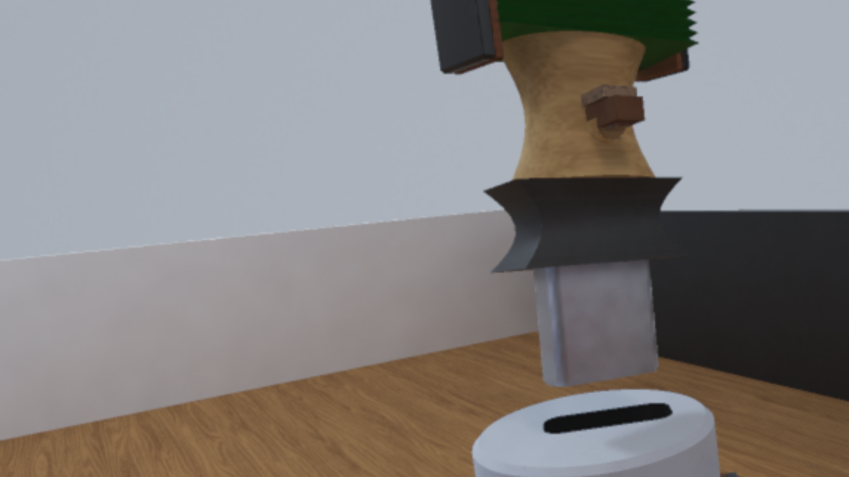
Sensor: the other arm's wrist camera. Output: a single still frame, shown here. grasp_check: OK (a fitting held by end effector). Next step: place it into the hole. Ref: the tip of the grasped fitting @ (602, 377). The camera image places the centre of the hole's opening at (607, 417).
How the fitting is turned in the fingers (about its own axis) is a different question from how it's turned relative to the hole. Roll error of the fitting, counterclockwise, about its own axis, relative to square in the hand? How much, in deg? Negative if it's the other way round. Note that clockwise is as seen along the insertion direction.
-13
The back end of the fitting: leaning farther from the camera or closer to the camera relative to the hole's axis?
Farther
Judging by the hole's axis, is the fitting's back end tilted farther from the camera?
Yes
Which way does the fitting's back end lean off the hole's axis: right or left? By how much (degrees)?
Right, 2 degrees
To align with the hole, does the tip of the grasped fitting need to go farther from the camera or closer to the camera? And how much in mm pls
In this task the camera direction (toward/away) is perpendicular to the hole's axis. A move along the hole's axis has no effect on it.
Farther, 7.2 mm
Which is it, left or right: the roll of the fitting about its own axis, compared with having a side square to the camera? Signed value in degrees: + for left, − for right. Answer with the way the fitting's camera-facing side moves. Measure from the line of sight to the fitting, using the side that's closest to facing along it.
-31
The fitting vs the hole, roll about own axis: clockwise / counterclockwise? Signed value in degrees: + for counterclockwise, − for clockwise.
28
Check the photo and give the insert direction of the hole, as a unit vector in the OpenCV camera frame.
[0.12, 0.98, 0.15]
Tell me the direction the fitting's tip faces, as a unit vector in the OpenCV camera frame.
[0.09, 1.00, 0.01]
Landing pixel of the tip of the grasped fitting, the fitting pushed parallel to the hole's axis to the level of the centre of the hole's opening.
(608, 426)
